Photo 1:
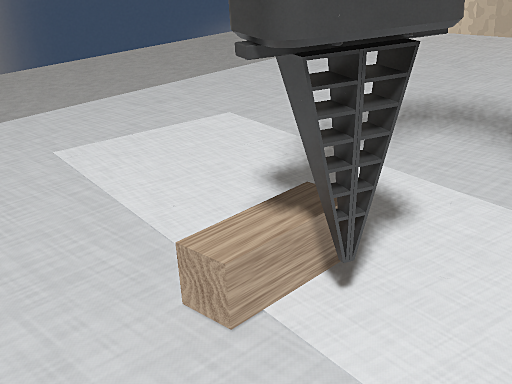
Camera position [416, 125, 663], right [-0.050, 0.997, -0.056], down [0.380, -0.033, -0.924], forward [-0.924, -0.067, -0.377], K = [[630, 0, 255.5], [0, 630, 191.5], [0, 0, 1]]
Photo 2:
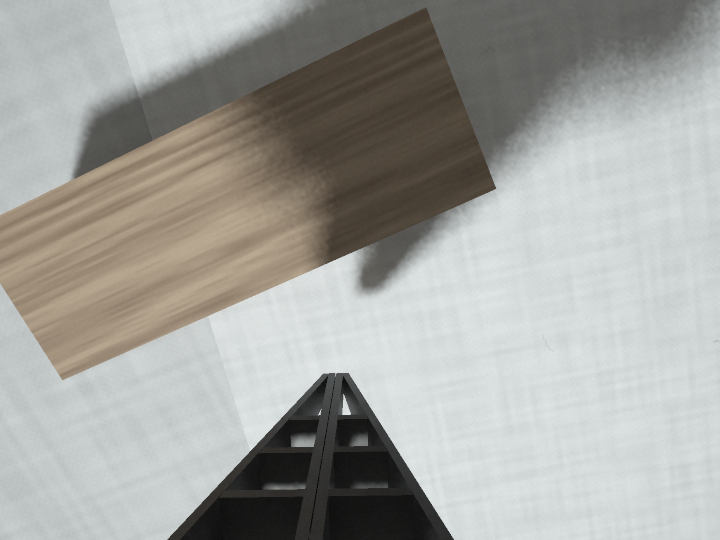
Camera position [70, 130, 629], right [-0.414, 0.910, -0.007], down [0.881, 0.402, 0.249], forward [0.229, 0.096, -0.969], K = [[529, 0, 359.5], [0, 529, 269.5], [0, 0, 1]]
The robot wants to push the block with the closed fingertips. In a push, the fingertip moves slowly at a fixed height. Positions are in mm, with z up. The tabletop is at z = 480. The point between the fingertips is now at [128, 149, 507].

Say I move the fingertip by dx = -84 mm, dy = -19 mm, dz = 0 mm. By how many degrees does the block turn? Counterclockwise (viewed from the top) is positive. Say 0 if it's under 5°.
32
